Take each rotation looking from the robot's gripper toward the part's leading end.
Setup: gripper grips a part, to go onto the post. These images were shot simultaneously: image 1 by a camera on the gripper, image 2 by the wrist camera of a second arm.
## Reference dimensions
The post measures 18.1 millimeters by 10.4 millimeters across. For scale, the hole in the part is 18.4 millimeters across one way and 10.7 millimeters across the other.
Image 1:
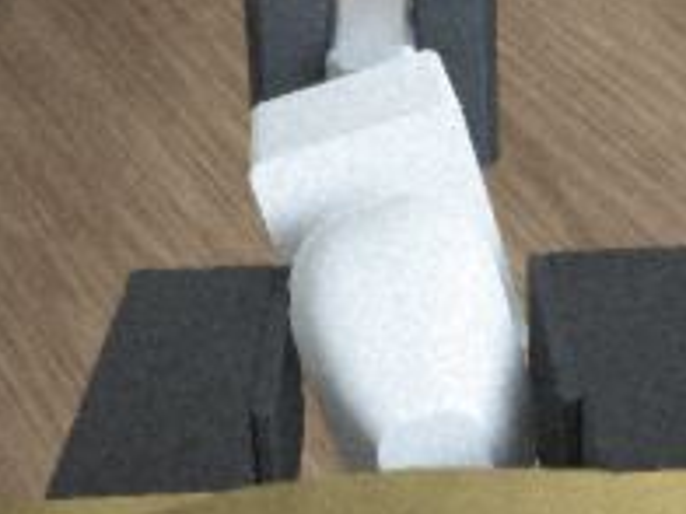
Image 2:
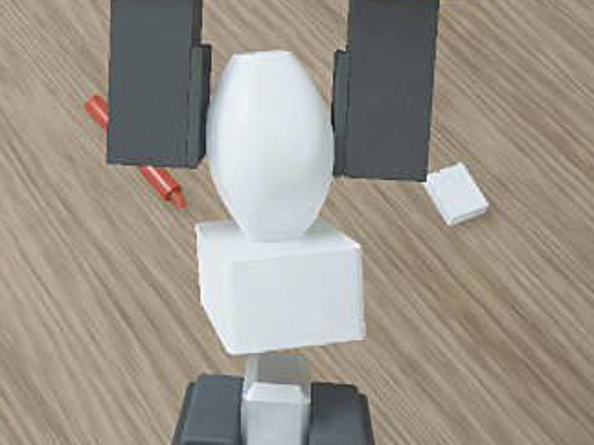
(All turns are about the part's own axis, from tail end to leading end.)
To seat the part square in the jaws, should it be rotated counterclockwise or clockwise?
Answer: clockwise

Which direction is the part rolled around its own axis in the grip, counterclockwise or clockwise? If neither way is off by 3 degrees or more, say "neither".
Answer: counterclockwise
